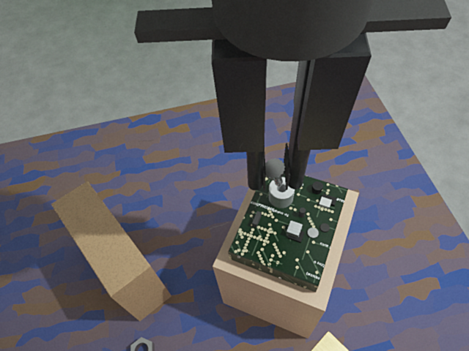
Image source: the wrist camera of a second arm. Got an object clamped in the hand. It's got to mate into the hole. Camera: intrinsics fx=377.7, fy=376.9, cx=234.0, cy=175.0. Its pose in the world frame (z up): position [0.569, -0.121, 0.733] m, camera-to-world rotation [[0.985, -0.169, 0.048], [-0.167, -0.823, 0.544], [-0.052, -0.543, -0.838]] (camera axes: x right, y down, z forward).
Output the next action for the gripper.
Tilt the object's tail end 9.9° right and 8.7° farther from the camera, pivoting on its lower end. Shift the object 2.4 mm right and 2.8 mm farther from the camera. Then guide it straight in.
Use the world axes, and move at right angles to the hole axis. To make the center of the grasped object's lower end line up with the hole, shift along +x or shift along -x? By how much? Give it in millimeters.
+x, 3.1 mm
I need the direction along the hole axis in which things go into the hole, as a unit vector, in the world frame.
[0.00, 0.00, -1.00]
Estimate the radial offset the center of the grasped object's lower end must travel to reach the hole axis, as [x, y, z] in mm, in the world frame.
[3.1, 1.9, 0.0]
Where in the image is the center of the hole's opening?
(281, 187)
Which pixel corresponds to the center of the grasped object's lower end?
(279, 182)
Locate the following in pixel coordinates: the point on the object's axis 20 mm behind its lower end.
(274, 170)
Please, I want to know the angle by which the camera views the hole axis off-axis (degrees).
31.3°
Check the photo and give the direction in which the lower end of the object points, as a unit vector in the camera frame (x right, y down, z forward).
[0.24, 0.42, 0.87]
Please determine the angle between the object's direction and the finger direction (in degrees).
11.3°
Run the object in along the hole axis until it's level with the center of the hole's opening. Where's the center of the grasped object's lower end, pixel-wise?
(278, 190)
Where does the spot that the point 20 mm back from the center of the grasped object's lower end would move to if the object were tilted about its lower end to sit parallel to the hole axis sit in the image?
(280, 166)
